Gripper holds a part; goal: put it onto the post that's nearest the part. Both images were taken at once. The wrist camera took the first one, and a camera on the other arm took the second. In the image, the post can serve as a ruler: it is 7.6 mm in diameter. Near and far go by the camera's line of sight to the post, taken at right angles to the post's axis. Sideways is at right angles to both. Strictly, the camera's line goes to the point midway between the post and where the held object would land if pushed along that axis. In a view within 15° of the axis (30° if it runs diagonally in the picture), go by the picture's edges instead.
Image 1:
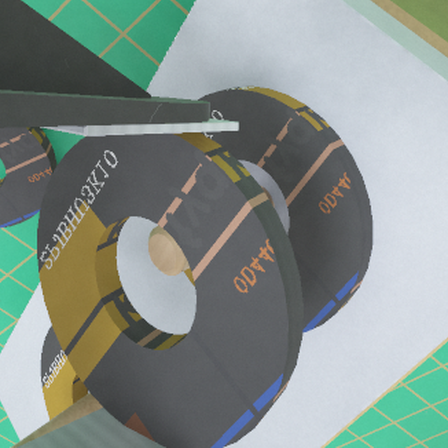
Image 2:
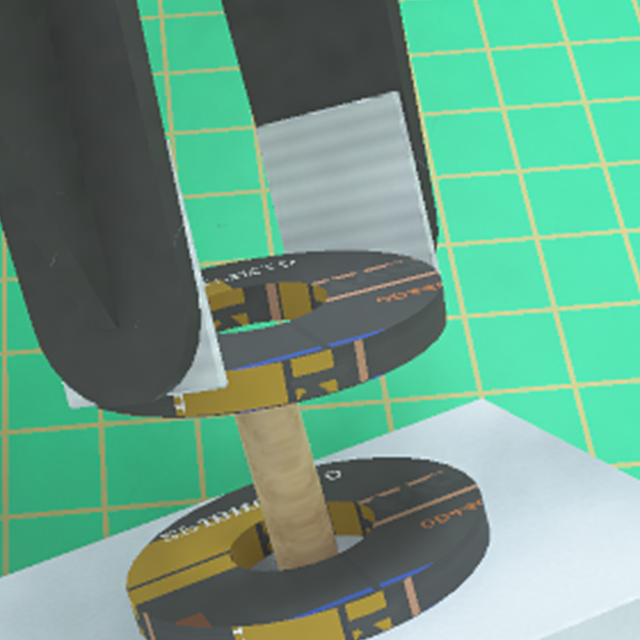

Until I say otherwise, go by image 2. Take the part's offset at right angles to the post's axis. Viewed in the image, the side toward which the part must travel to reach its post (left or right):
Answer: Left
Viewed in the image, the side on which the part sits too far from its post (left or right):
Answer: Right
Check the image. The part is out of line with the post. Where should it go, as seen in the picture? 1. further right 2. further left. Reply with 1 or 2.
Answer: 2
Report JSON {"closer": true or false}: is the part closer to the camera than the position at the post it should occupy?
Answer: {"closer": true}
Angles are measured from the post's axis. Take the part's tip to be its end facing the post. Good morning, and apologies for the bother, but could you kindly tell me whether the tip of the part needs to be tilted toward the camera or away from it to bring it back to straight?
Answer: Toward
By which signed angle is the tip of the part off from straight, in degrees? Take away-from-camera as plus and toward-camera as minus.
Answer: +2°
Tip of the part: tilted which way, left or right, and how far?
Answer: 5° to the left
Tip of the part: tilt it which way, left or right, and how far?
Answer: 5° to the right
